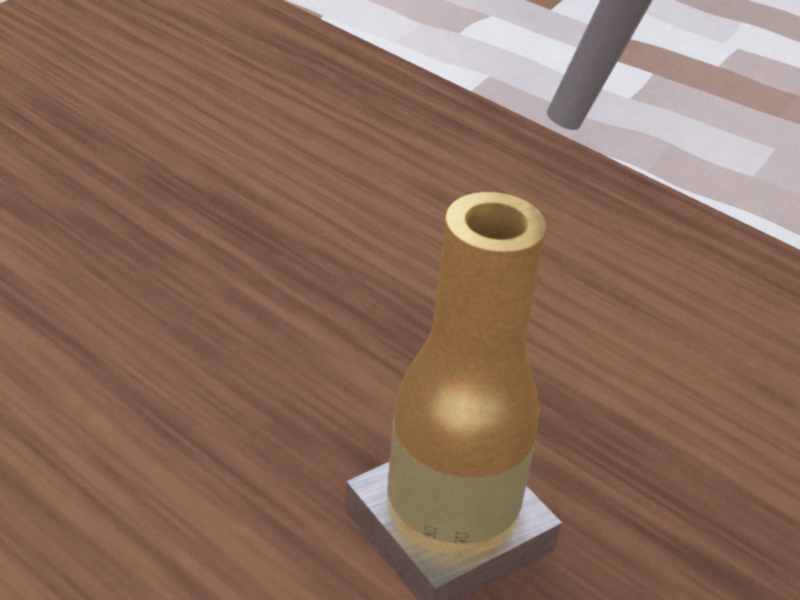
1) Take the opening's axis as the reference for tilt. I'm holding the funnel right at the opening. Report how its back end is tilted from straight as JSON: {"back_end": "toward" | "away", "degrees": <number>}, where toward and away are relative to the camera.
{"back_end": "away", "degrees": 4}
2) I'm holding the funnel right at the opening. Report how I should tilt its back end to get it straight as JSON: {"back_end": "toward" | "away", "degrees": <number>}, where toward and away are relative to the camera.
{"back_end": "toward", "degrees": 4}
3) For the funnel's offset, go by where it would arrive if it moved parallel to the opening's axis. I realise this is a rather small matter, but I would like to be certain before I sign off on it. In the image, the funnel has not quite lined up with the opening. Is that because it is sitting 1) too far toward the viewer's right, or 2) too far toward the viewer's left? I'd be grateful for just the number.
1
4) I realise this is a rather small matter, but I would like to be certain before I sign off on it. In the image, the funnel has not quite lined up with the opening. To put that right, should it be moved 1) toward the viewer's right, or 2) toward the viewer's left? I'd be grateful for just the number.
2
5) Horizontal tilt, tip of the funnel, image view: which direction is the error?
Left
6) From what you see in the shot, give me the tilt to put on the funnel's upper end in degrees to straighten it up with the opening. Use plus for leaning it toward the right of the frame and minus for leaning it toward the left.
-16°
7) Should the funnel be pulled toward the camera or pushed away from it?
pulled
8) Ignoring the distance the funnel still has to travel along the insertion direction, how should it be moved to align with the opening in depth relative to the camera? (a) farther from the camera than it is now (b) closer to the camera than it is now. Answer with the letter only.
b
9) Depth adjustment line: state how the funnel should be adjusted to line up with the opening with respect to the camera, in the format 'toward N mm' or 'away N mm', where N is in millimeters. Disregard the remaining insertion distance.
toward 30 mm
